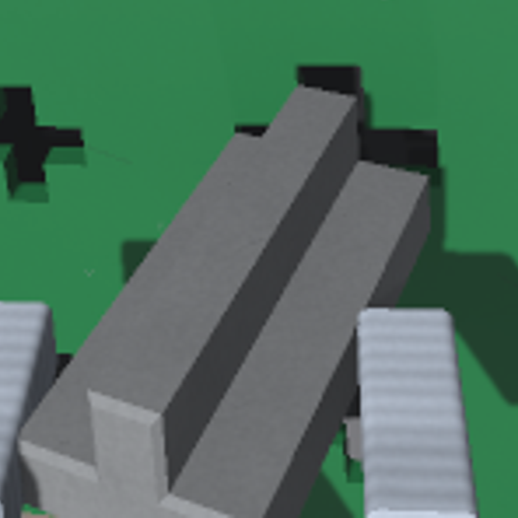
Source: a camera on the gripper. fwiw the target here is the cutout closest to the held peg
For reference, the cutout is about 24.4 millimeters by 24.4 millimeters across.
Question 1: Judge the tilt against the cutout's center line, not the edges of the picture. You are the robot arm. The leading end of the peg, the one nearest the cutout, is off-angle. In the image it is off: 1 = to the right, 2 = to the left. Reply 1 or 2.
1
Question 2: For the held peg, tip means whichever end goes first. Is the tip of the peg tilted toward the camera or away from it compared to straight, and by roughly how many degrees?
Toward the camera, 3°
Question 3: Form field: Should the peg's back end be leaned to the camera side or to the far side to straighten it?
The back end should be leaned 3° to the camera side.
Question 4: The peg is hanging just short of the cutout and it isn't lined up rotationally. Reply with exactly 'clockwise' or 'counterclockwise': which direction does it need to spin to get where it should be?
counterclockwise
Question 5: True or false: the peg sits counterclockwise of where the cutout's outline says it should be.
False.
